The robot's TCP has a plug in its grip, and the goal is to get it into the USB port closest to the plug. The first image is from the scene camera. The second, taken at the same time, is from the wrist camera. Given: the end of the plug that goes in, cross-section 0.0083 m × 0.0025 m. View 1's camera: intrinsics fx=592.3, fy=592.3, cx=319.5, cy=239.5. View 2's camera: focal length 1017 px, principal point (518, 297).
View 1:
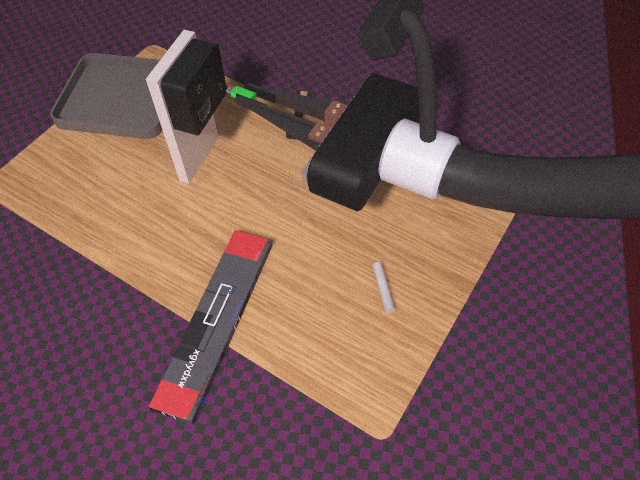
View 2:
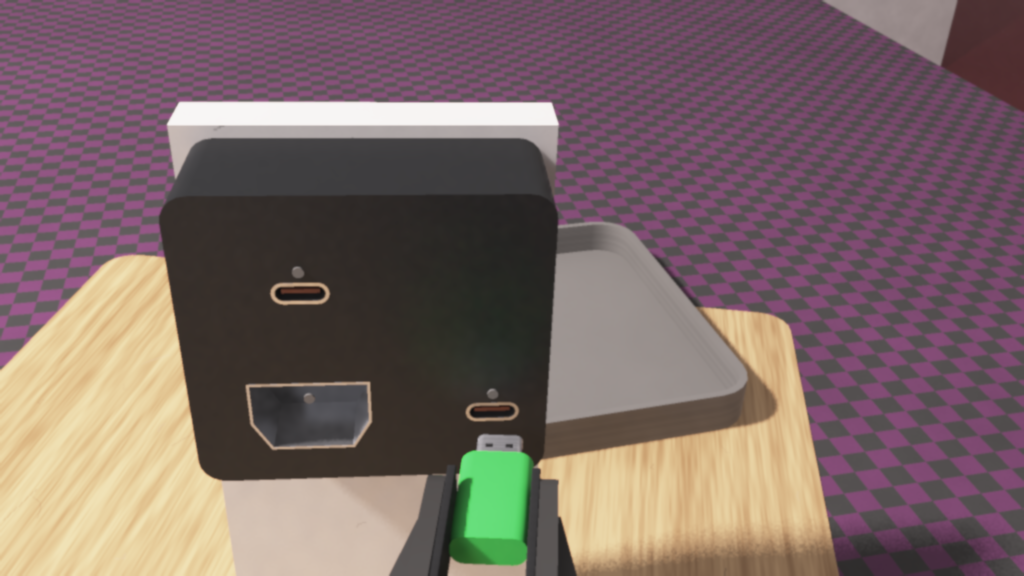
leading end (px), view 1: (228, 88)
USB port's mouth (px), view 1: (220, 87)
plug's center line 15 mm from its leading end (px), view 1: (240, 93)
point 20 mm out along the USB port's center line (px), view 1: (239, 91)
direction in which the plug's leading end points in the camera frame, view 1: [-0.88, -0.38, 0.29]
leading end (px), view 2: (500, 439)
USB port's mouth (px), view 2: (492, 411)
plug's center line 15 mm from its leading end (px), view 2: (494, 493)
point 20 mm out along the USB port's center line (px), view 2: (499, 482)
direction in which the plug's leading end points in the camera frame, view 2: [0.05, -0.50, 0.86]
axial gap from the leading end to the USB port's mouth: 7.2 mm
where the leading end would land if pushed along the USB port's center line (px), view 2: (497, 415)
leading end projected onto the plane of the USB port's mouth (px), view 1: (221, 87)

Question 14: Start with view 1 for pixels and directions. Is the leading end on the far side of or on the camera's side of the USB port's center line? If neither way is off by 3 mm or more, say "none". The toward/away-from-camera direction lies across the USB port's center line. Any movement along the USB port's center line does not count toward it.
none

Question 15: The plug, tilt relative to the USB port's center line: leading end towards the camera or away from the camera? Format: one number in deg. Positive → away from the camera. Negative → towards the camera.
6

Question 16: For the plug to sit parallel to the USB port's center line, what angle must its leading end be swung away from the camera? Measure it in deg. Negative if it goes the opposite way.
-6

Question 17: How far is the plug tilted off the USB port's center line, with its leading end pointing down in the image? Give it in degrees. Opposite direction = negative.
-5

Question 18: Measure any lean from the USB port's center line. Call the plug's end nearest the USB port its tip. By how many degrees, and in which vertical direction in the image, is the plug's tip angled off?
5° up
